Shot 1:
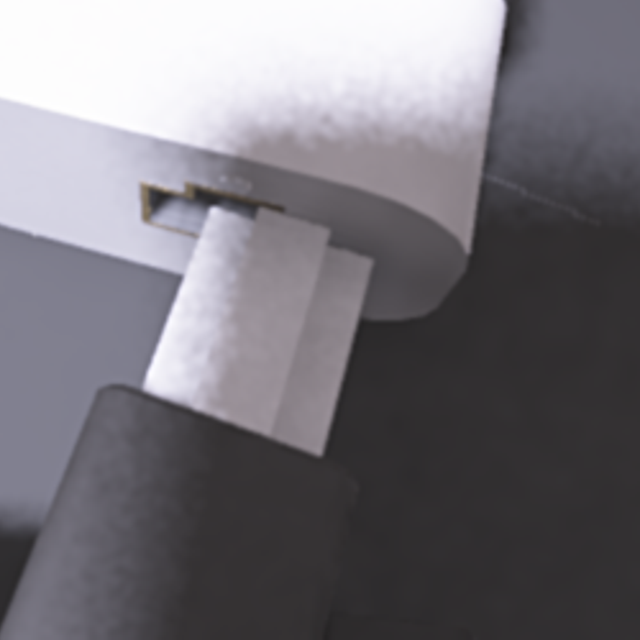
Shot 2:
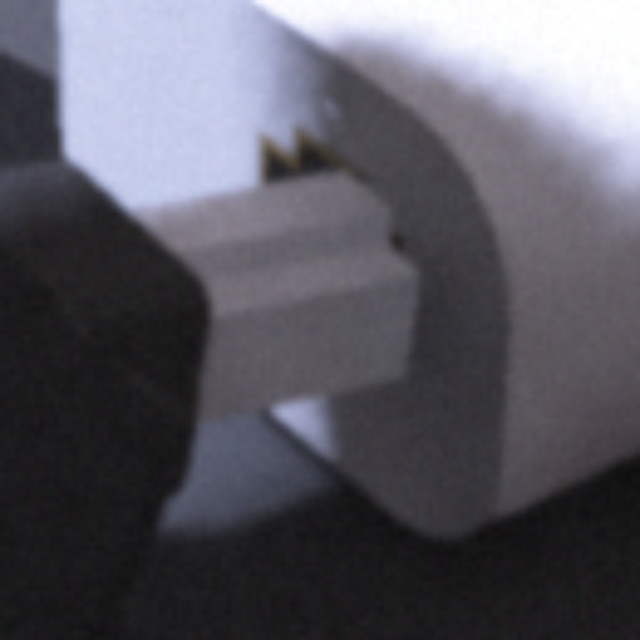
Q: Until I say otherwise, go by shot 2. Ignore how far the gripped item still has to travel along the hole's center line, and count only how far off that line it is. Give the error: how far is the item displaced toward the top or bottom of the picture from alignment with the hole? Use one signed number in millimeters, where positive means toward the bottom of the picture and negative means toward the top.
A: +2.2 mm
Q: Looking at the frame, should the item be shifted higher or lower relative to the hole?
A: Higher
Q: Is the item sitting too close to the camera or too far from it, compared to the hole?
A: Too close
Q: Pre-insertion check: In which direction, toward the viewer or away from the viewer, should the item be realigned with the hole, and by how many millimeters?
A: Away from the viewer, 3.9 mm
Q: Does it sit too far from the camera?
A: No.
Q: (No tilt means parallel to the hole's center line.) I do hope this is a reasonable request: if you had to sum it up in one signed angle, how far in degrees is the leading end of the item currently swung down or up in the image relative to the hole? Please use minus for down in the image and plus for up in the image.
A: -9.0°
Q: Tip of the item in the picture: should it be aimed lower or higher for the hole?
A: higher
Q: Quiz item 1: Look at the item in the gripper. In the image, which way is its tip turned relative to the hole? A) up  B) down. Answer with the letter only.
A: B
